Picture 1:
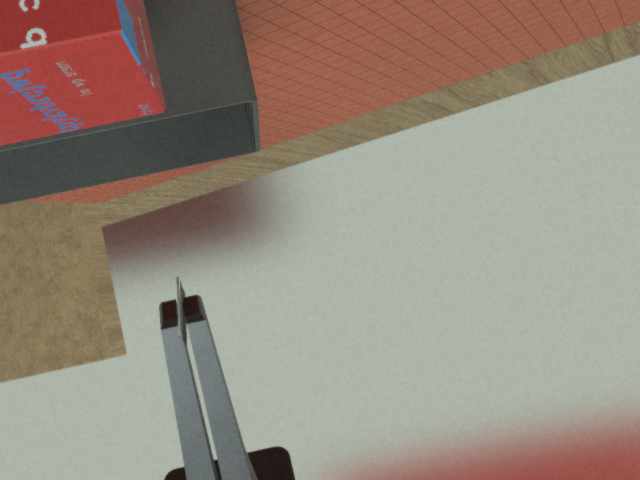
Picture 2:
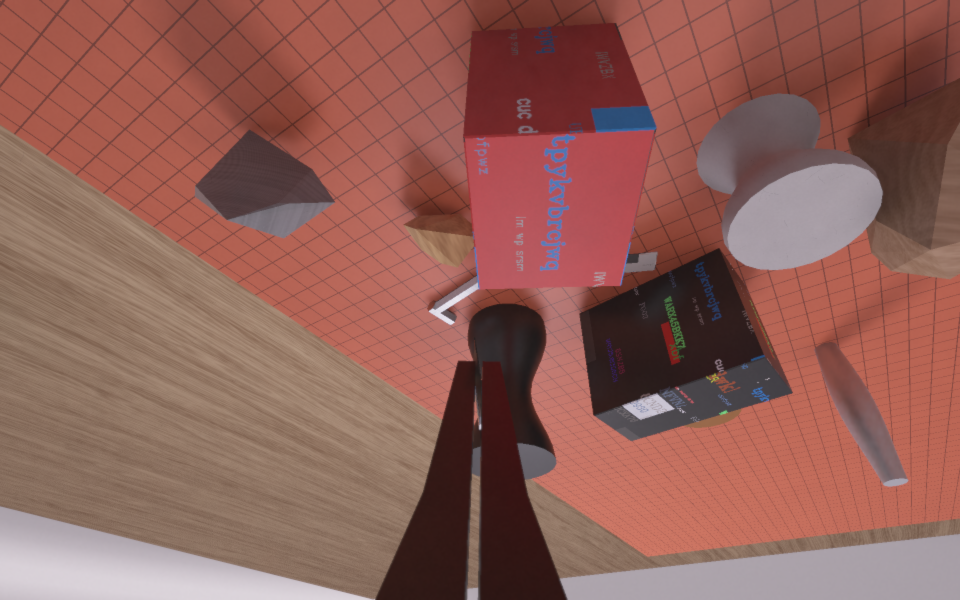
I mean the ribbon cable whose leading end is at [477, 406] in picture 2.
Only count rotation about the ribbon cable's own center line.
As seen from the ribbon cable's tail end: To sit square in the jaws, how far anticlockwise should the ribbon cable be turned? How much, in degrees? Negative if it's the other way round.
-9
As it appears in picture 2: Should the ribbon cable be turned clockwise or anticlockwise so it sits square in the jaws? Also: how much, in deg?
Clockwise, 9°
